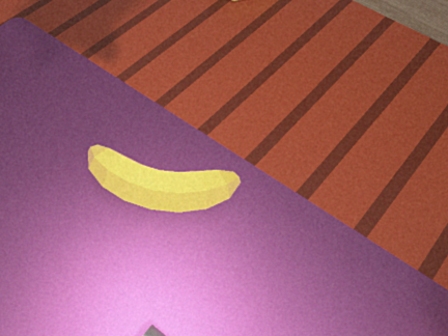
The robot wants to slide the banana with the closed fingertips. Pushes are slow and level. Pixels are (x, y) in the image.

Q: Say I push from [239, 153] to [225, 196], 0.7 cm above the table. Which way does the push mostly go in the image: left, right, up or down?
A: down

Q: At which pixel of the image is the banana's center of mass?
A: [157, 182]

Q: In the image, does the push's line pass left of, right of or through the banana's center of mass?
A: Right of it

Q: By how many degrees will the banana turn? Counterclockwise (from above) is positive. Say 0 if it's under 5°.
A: -19
